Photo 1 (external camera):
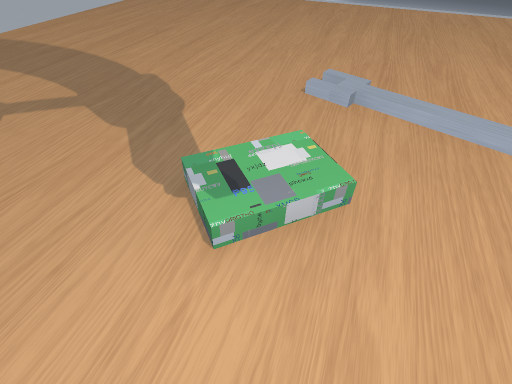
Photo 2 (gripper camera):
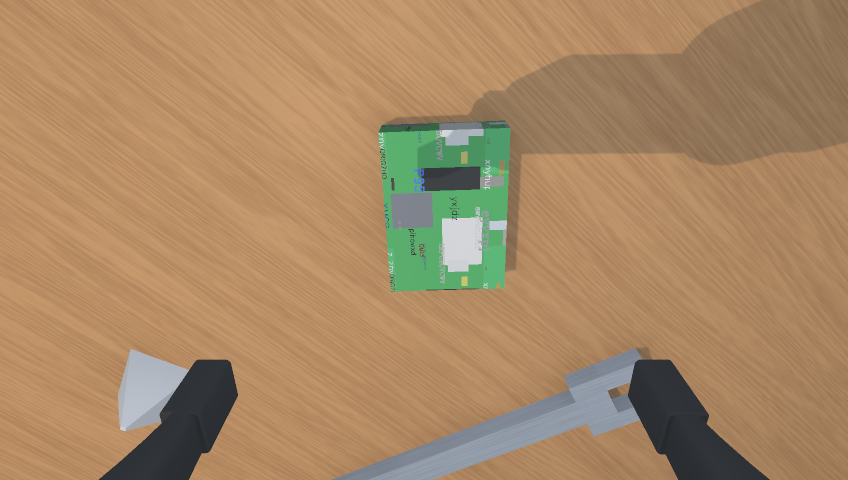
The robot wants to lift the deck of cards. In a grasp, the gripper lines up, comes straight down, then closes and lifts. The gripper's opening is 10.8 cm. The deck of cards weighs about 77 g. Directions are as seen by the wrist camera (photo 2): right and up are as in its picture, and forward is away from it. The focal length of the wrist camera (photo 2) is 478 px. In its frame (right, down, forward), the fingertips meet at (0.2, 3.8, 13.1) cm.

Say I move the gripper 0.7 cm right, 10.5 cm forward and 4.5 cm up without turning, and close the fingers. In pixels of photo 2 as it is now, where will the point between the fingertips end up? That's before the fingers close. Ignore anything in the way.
(441, 226)

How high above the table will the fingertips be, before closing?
2.8 cm

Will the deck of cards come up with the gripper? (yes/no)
no

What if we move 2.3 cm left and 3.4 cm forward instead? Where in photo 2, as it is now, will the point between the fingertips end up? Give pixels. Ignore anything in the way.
(362, 349)
